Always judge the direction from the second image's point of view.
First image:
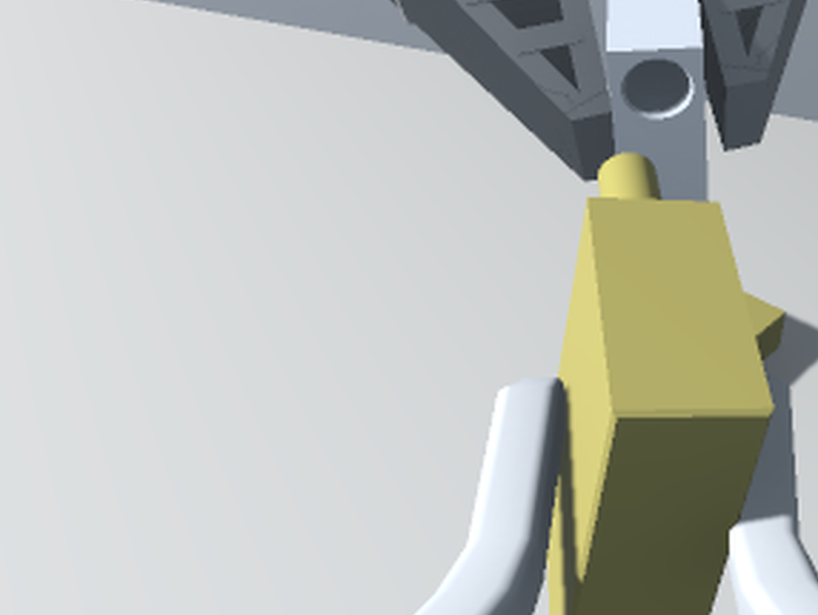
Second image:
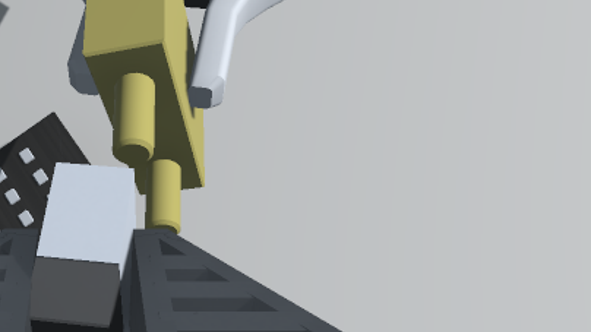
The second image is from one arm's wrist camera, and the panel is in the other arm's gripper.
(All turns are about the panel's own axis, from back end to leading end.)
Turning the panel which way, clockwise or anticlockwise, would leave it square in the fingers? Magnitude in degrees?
clockwise, 12°
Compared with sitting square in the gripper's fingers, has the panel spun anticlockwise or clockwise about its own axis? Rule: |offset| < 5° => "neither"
anticlockwise
